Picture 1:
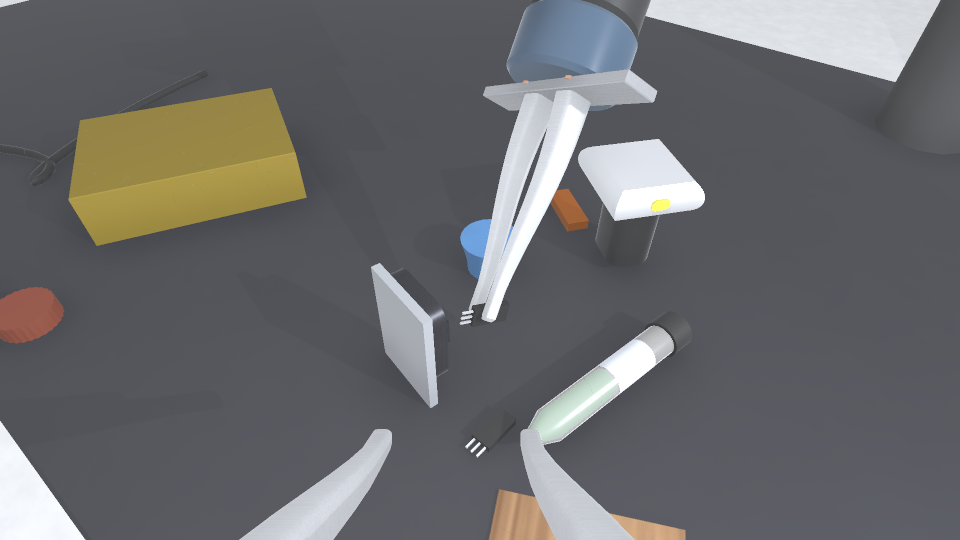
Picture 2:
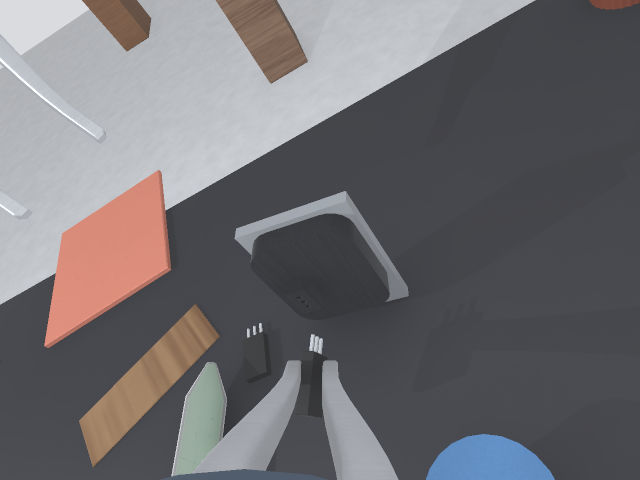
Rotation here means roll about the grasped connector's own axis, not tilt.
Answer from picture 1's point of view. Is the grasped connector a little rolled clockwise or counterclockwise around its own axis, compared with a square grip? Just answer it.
clockwise
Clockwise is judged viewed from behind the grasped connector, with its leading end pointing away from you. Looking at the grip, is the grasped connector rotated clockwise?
no
